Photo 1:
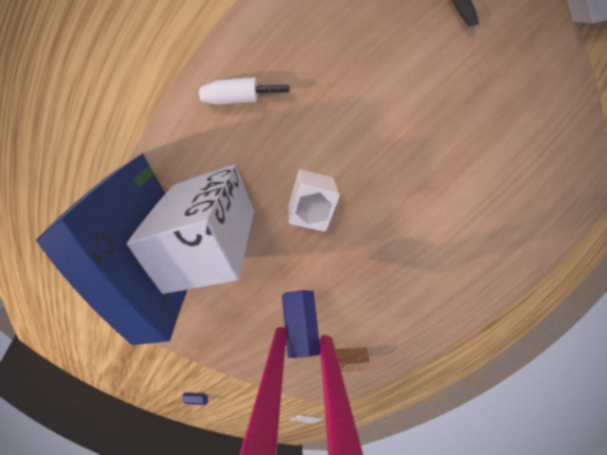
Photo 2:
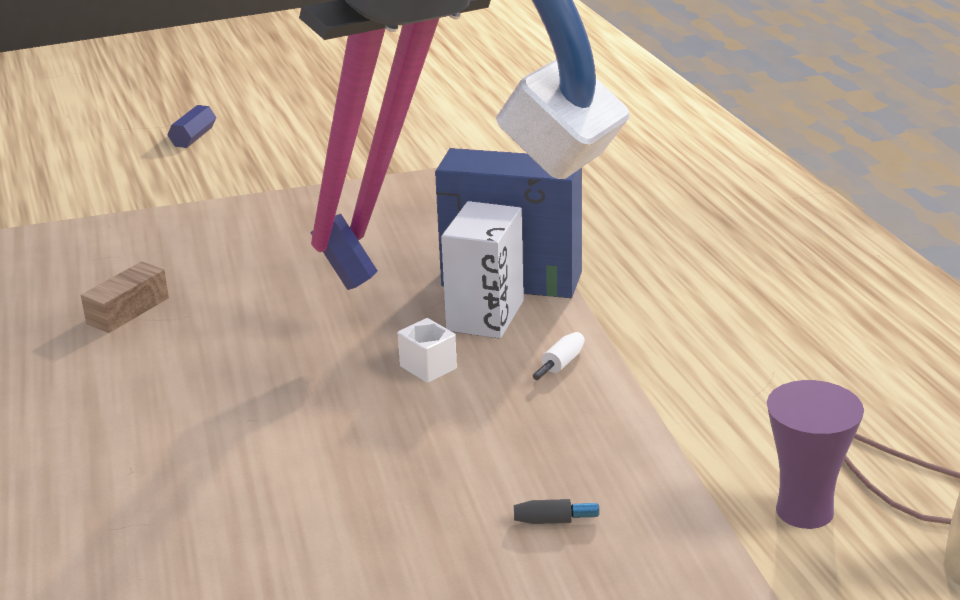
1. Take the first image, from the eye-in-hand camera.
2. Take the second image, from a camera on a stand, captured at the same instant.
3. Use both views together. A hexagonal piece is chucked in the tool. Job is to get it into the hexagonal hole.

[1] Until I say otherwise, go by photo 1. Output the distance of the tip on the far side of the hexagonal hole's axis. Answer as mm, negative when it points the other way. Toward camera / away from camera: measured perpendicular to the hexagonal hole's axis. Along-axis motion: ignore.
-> 39.9
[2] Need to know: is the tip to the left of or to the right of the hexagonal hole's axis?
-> left
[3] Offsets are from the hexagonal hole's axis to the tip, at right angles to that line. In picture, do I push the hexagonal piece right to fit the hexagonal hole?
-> Yes
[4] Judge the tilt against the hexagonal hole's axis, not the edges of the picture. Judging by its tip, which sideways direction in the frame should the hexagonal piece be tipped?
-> Right
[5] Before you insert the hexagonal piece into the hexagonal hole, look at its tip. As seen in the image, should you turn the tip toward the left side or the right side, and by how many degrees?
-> The right side, 1.9 degrees
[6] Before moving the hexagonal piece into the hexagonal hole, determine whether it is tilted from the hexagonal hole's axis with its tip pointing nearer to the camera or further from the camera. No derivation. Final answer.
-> nearer
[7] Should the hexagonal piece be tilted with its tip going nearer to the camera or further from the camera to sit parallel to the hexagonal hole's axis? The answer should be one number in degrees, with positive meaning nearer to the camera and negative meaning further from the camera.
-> -33.0
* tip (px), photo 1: (297, 293)
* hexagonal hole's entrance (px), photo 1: (313, 209)
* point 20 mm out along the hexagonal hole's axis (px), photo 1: (317, 235)
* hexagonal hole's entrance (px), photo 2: (426, 332)
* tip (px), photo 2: (362, 280)
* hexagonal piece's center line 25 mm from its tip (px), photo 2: (333, 235)
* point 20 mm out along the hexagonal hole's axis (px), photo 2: (424, 294)
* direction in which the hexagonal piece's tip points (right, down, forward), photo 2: [0.52, 0.83, 0.21]
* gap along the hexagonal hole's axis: 11.5 mm
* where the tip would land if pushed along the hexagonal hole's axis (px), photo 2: (364, 302)
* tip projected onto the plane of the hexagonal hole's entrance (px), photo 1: (296, 277)
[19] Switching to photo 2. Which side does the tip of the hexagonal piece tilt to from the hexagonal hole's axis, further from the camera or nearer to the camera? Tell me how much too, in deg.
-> nearer, 18.4°
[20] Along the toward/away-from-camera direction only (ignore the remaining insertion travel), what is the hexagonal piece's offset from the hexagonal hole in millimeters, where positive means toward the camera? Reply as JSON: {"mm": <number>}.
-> {"mm": -31.2}
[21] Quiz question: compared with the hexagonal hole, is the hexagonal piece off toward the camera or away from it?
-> Away from it
